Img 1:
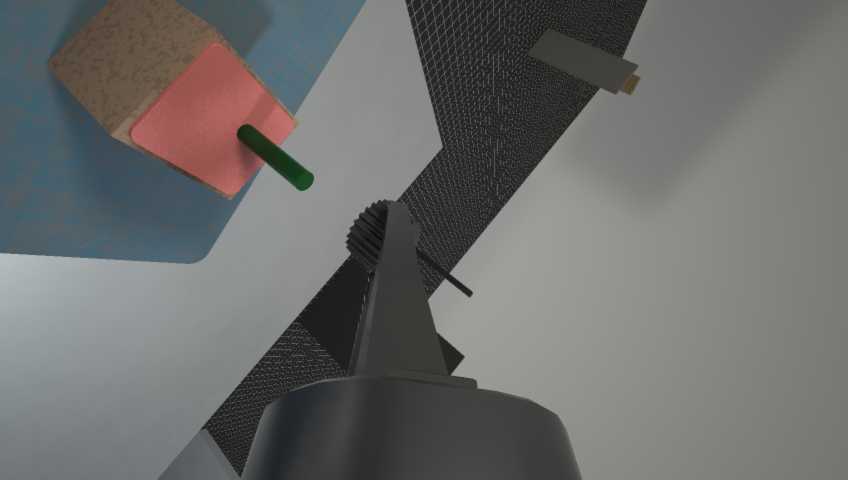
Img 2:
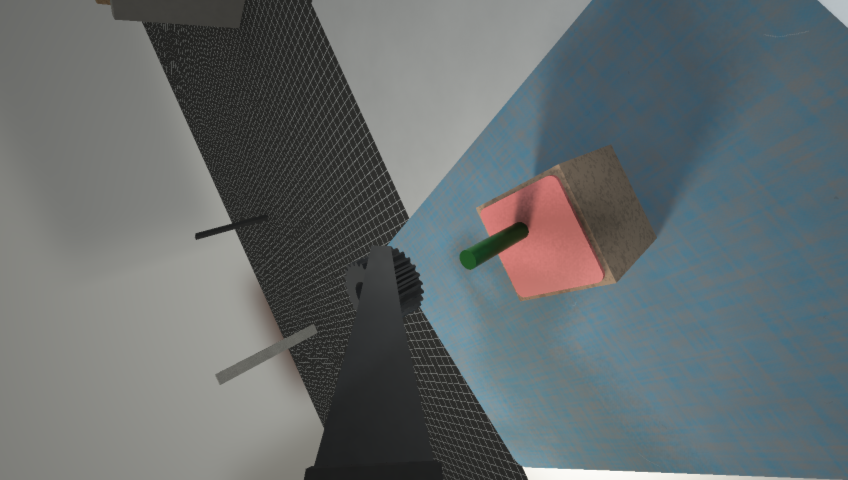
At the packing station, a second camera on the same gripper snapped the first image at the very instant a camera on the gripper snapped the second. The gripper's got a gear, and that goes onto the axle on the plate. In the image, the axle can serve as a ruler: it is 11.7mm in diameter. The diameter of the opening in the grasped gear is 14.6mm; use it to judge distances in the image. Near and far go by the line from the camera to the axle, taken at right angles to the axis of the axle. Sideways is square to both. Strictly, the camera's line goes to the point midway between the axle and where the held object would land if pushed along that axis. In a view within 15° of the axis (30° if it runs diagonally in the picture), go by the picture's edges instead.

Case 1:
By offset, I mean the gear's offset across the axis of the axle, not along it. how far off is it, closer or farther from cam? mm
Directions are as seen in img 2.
farther, 3 mm
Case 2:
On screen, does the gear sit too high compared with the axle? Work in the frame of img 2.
Yes
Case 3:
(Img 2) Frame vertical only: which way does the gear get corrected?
Toward the bottom
